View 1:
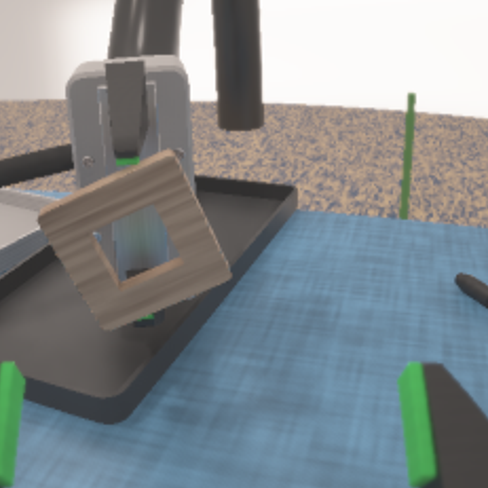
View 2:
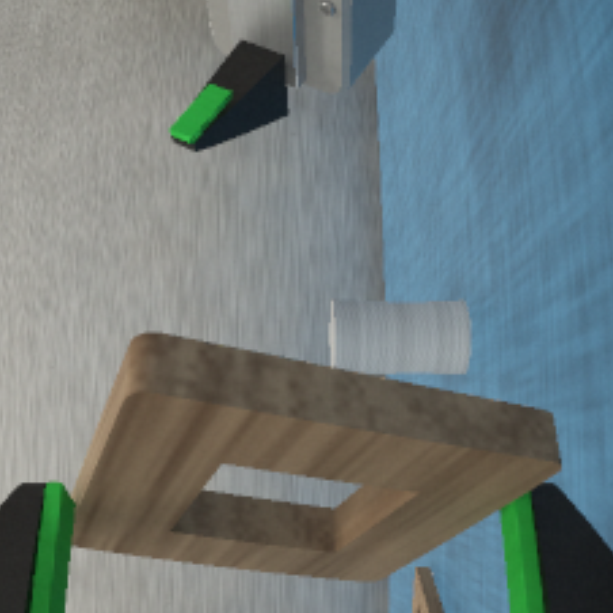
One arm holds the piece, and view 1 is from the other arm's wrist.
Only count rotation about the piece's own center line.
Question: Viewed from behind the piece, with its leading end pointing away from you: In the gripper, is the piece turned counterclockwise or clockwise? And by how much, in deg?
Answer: Clockwise, 21.1°
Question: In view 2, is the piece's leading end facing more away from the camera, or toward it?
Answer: Away
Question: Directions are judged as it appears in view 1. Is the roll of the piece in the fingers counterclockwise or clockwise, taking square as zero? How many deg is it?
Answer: Counterclockwise, 21.1°
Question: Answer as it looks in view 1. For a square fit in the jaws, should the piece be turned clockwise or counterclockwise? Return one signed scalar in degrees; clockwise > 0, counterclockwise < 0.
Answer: 21.1
